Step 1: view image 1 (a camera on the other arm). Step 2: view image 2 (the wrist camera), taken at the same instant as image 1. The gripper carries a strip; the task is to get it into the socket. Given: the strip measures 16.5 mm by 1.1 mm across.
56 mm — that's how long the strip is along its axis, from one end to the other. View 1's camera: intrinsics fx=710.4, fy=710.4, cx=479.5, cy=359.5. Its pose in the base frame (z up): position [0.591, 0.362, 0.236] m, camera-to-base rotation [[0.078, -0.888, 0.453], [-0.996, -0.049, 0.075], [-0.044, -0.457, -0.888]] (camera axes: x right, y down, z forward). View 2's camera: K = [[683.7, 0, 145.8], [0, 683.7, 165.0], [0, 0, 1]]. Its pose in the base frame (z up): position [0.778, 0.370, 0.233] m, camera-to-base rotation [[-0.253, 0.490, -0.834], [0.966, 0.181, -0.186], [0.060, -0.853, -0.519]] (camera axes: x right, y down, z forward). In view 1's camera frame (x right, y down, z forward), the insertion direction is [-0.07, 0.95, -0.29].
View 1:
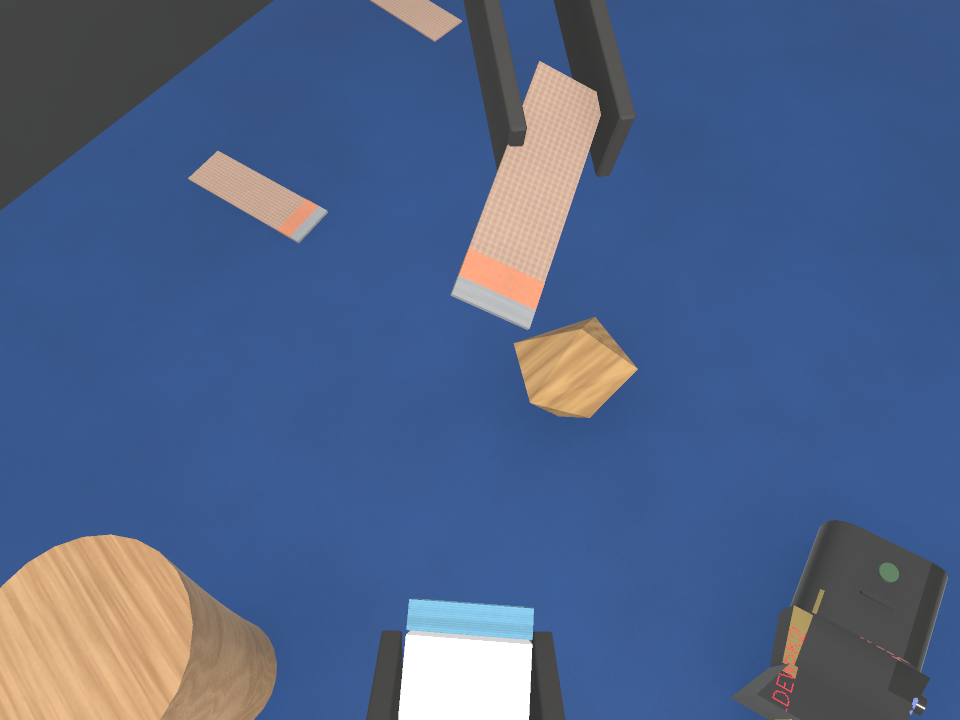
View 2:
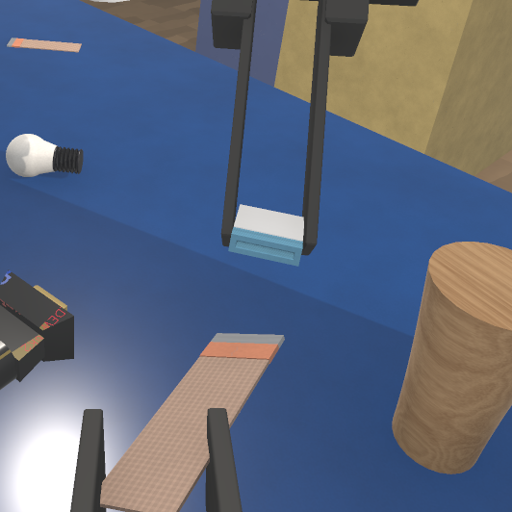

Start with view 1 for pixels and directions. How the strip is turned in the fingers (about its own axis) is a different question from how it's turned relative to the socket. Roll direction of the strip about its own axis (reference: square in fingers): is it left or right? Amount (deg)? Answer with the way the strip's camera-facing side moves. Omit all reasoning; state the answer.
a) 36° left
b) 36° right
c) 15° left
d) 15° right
d

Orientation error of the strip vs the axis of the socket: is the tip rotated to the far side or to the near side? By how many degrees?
Near side, 1°

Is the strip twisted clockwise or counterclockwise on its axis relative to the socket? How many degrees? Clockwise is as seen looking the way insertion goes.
Counterclockwise, 23°

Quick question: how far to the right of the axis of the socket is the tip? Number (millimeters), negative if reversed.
-0.4

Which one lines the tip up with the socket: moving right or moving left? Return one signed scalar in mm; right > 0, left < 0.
0.4

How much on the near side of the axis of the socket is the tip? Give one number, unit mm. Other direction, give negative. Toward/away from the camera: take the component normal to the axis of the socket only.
4.2

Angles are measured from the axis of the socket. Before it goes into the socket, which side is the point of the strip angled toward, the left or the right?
It's angled toward the left.
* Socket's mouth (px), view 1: (472, 603)
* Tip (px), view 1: (490, 312)
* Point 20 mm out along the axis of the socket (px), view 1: (480, 487)
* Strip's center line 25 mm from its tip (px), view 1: (529, 201)
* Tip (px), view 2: (249, 336)
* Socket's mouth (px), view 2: (264, 249)
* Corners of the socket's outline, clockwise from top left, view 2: (236, 240), (294, 253), (293, 259), (235, 246)
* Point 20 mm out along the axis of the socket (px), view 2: (259, 282)
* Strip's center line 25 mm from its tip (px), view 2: (205, 399)
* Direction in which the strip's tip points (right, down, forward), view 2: [0.48, -0.30, 0.83]
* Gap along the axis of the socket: 52.7 mm
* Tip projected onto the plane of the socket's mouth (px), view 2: (267, 237)
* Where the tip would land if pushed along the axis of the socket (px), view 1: (470, 603)

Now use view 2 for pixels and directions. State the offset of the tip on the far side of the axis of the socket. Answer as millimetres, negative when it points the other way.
-4.2

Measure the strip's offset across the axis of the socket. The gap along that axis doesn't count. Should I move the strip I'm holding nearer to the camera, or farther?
I should move it farther.
